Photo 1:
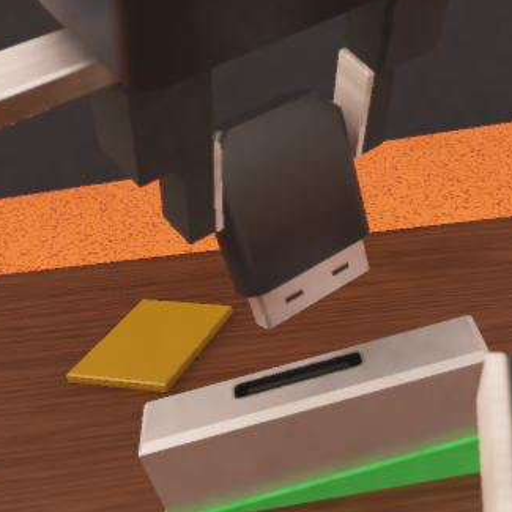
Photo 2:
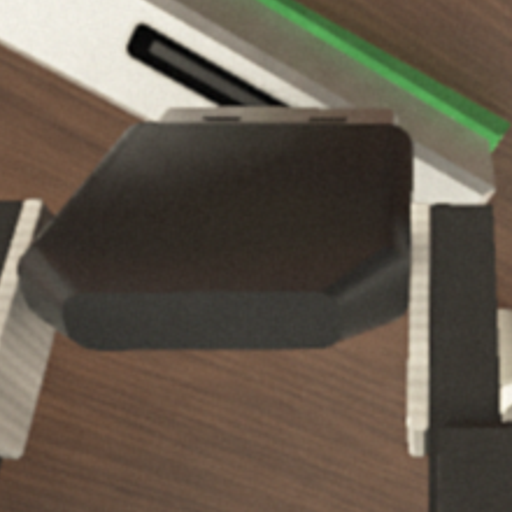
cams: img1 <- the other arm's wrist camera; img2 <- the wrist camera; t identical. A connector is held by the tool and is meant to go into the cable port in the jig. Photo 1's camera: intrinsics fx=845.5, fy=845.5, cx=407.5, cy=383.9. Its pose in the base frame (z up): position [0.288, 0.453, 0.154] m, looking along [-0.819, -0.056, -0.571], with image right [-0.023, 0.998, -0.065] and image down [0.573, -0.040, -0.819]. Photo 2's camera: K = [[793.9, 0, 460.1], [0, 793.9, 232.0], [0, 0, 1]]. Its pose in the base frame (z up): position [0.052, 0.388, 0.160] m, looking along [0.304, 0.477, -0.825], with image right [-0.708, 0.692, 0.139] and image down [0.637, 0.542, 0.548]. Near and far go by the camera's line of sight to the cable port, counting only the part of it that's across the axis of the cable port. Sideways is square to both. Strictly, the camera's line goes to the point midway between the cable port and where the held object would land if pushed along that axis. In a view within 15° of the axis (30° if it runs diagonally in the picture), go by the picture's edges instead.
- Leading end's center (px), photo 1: (314,295)
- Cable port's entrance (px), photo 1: (297,375)
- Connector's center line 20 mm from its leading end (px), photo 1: (294,225)
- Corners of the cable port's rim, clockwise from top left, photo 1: (234,385), (359,351), (363,364), (234,399)
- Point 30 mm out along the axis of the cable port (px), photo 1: (264,276)
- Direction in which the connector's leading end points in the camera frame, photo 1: [0.18, 0.79, 0.58]
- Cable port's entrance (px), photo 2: (227,90)
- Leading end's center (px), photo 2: (282,127)
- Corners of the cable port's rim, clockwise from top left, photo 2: (138,18), (327,126), (309,156), (122,53)
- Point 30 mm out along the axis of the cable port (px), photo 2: (177,164)
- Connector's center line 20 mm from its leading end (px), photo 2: (258,187)
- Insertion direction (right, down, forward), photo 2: [-0.03, -0.49, 0.87]
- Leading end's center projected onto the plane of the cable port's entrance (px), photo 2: (299,88)
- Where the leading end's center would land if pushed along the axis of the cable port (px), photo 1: (331,351)

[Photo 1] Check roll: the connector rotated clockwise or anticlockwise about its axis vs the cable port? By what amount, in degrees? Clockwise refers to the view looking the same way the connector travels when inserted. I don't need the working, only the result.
32° anticlockwise

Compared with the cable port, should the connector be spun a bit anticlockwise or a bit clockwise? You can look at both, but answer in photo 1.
clockwise

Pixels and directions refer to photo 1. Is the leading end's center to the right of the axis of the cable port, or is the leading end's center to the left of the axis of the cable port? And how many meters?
0.0104 m right

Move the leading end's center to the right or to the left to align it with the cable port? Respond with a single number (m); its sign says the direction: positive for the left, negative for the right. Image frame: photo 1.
0.0104

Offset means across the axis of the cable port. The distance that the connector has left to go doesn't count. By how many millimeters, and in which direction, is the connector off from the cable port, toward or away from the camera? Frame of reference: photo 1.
6.3 mm away from the camera

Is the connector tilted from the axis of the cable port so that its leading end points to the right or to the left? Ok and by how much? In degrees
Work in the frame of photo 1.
1° left
